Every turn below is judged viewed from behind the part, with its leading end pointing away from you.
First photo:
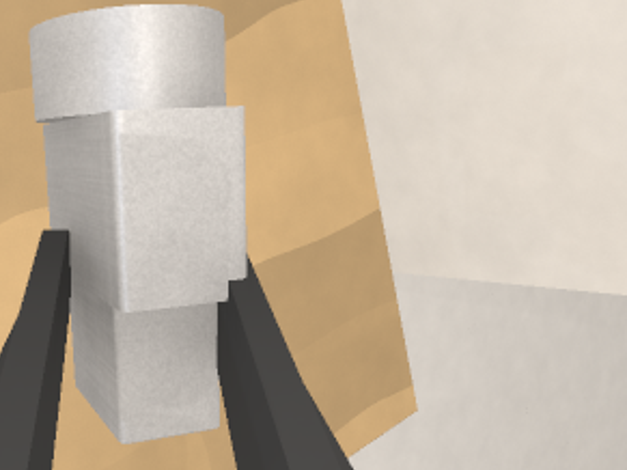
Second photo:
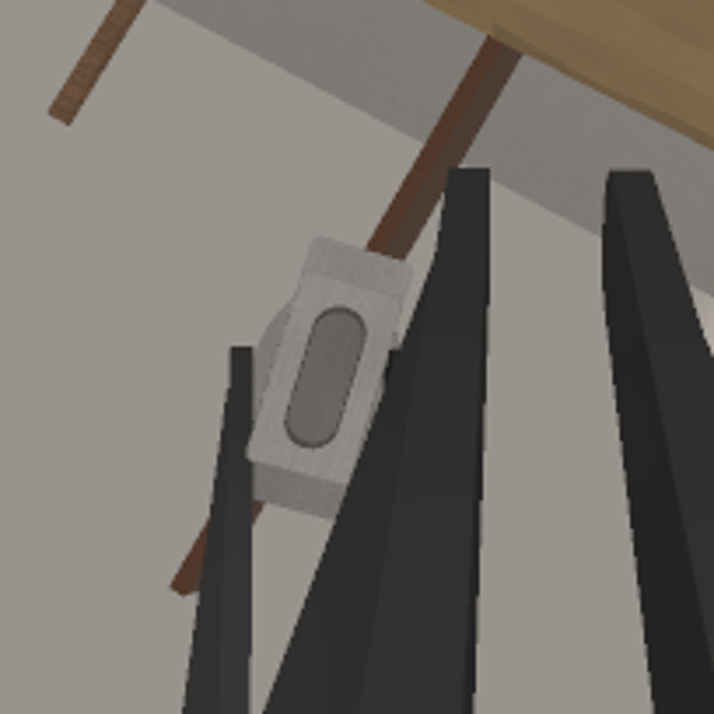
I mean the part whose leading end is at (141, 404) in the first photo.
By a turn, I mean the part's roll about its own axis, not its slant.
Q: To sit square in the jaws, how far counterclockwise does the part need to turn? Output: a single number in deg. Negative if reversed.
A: -16
